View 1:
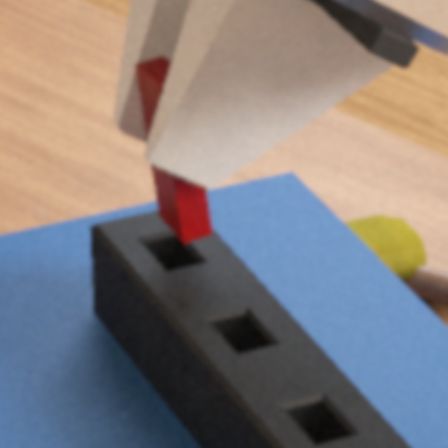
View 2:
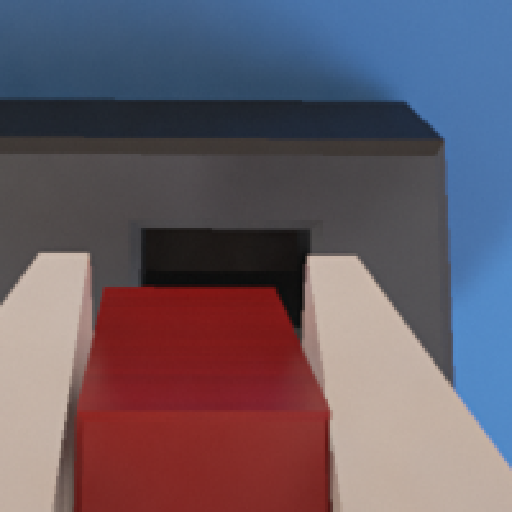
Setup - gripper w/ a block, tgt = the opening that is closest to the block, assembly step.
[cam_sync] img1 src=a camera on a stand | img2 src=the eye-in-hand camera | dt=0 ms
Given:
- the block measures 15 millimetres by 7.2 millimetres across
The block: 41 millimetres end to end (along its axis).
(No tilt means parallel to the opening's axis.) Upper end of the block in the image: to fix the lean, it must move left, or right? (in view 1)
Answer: right

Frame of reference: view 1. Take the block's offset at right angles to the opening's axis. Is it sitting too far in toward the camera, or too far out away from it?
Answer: Too far in toward the camera

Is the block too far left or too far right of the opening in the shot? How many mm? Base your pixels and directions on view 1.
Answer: Right, 3.4 mm

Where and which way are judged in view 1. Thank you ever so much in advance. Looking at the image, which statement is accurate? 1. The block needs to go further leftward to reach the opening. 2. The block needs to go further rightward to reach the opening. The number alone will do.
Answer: 1
